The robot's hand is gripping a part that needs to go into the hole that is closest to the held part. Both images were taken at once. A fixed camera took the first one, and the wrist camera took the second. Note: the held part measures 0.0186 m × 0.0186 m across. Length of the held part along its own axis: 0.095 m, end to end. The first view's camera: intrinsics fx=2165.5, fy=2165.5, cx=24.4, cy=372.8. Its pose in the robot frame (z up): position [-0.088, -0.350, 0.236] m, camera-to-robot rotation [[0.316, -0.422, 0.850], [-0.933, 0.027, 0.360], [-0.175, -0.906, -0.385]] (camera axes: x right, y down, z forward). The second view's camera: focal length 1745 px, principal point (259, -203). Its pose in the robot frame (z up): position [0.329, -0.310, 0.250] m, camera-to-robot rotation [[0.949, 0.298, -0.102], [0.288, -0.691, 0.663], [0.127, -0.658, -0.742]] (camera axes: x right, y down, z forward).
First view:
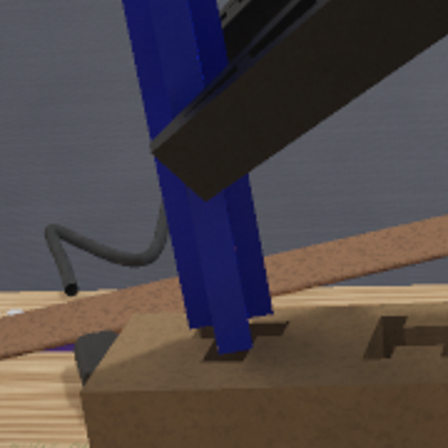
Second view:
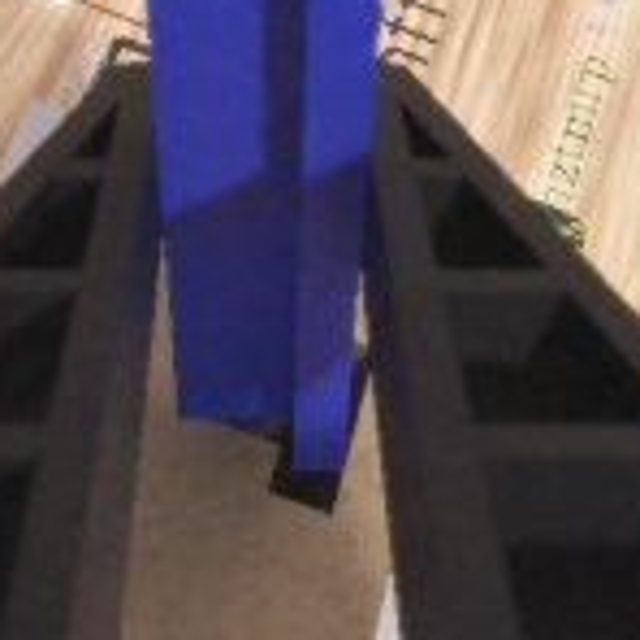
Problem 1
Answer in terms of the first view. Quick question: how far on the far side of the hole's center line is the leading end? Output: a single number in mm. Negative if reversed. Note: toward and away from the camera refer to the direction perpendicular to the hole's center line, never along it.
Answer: -1.8

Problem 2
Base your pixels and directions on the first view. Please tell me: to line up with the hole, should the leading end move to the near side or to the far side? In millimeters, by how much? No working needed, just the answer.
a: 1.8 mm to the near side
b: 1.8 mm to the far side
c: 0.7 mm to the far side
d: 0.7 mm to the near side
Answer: b

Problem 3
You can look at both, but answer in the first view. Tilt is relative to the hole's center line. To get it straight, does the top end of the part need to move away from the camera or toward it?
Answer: Away

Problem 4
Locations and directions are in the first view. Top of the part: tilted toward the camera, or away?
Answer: Toward

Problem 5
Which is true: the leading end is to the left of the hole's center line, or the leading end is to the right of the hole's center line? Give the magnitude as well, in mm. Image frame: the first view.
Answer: Right, 0.3 mm

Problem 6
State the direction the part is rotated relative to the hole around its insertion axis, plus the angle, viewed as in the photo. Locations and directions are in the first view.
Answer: counterclockwise, 17°

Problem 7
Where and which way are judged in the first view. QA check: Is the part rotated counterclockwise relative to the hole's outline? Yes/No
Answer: Yes

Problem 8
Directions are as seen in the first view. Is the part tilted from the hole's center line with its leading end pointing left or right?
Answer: Right

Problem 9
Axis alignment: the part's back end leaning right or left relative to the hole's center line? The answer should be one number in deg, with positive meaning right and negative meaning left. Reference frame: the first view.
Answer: -2
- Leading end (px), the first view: (232, 330)
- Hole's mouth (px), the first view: (233, 342)
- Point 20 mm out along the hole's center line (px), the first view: (220, 257)
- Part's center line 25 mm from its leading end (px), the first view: (213, 228)
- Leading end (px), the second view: (259, 388)
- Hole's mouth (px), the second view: (270, 399)
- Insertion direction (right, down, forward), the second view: [-0.13, 0.66, 0.74]
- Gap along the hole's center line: 3.6 mm
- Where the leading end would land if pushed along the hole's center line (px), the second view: (255, 401)
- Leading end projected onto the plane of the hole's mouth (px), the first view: (234, 345)
